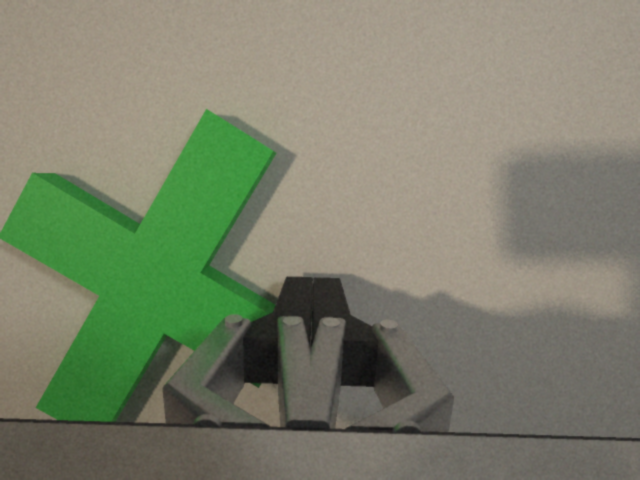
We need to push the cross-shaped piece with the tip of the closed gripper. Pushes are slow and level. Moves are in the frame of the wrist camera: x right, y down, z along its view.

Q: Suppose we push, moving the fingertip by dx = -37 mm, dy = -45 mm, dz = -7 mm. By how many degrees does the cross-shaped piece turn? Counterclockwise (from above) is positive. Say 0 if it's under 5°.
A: 25
